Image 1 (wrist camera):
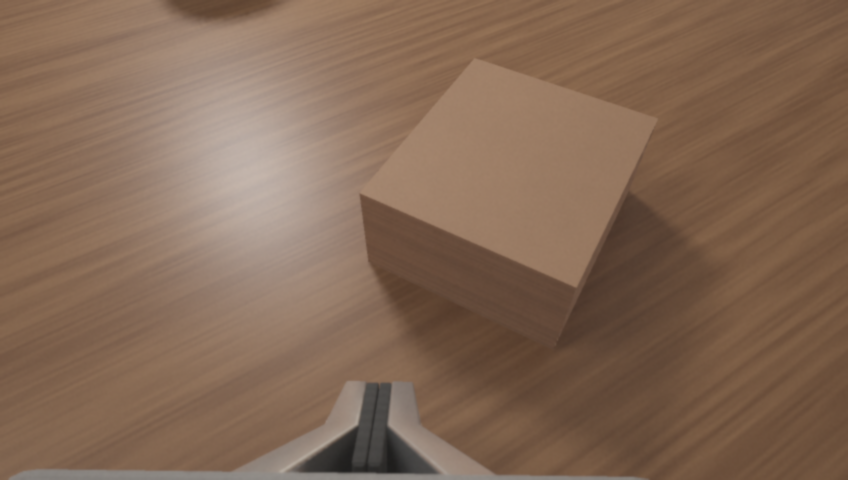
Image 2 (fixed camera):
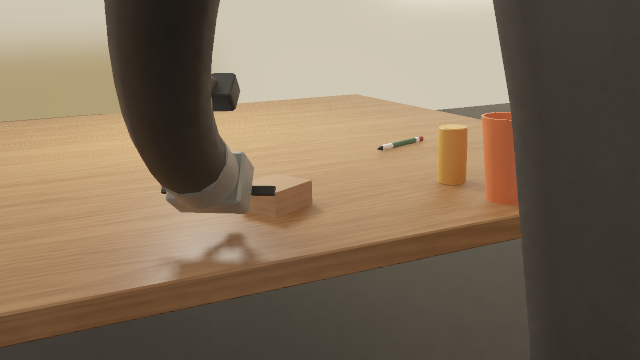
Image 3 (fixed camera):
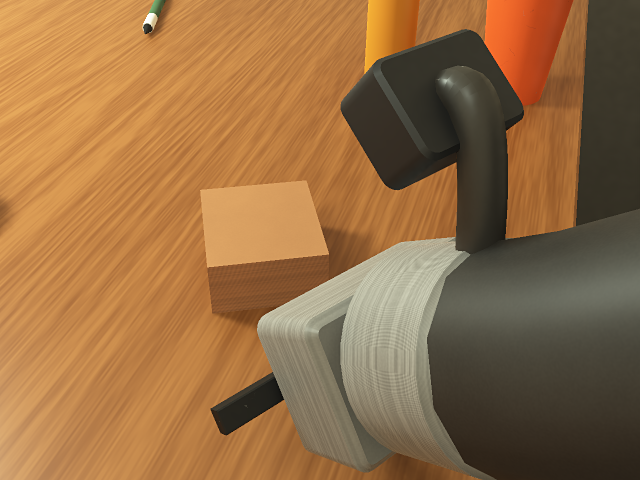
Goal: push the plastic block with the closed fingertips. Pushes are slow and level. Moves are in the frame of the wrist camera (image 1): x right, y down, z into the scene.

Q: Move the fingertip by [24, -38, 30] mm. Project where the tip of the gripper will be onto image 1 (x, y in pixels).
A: [480, 229]

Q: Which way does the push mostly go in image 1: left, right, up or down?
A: up

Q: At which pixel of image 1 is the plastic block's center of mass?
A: [510, 191]

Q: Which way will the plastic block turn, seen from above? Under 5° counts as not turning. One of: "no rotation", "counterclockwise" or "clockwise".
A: no rotation
